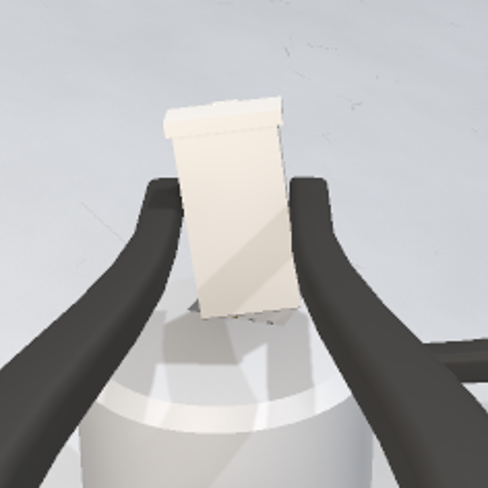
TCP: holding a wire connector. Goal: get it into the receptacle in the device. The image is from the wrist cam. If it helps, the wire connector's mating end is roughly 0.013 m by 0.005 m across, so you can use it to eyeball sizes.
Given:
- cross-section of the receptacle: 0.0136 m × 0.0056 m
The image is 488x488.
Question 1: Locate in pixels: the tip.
(252, 306)
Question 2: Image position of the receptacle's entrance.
(242, 308)
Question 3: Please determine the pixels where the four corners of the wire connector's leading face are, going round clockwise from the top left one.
(204, 302), (301, 291), (301, 309), (202, 320)
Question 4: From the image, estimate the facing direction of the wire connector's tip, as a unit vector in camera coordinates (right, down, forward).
[0.11, 0.94, 0.32]
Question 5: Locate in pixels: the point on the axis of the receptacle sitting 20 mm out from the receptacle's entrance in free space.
(240, 167)
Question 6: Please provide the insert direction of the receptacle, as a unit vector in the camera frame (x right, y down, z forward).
[-0.01, 0.95, 0.32]
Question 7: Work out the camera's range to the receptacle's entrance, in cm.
15.2 cm
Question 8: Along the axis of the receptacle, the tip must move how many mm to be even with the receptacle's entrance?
0.9 mm
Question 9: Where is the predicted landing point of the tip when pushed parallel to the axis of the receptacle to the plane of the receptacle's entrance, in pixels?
(252, 312)
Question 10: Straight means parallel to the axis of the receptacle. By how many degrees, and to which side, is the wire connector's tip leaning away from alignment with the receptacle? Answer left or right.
7.1 degrees, right
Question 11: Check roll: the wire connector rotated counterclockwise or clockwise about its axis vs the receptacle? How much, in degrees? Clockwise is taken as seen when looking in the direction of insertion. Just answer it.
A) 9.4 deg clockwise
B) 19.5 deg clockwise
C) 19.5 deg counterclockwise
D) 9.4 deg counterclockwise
C
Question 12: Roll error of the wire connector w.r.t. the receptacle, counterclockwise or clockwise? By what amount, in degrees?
counterclockwise, 19.5 deg
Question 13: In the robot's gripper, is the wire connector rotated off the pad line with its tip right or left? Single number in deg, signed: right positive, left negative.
7.1
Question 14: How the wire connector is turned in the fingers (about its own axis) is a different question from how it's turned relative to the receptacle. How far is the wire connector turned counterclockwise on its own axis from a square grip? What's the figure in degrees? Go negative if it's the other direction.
-0.7
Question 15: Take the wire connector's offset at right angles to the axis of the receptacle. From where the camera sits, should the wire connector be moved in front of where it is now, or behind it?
behind
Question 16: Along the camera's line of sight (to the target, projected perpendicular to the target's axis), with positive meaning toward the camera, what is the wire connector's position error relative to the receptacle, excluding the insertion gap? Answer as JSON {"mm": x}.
{"mm": 1.1}
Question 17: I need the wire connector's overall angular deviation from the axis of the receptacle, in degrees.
7.1 deg
